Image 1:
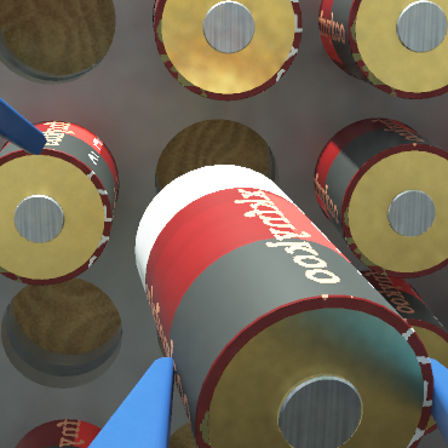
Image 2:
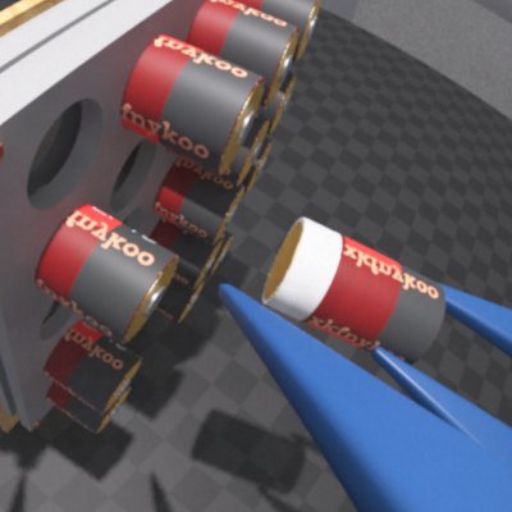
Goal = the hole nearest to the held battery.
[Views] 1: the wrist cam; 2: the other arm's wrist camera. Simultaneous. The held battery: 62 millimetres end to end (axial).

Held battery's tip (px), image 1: (217, 244)
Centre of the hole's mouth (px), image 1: (217, 180)
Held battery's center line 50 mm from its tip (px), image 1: (293, 370)
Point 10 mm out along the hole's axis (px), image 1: (219, 189)
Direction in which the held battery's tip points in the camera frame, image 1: [-0.20, -0.28, 0.94]
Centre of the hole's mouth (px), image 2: (134, 174)
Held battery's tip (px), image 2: (283, 260)
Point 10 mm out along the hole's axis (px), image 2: (156, 185)
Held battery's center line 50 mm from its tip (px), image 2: (397, 314)
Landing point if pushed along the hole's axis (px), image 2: (129, 175)
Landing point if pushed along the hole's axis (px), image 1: (201, 170)
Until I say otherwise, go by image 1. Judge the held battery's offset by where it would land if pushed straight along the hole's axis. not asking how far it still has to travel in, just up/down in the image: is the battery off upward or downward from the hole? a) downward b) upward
b
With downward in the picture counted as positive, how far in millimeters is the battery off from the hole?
-3 mm
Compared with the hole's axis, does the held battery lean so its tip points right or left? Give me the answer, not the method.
Left
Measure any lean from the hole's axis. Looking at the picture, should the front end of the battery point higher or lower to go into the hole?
lower
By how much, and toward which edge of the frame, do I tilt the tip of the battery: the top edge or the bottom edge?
3.5° toward the bottom edge
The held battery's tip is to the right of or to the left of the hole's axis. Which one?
Left
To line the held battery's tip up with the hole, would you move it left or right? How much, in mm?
Right, 4 mm
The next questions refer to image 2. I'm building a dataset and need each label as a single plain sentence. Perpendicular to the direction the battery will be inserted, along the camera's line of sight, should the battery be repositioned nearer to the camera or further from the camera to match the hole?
It should be repositioned further from the camera.
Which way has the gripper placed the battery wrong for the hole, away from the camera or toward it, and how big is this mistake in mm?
Toward the camera, 5 mm.
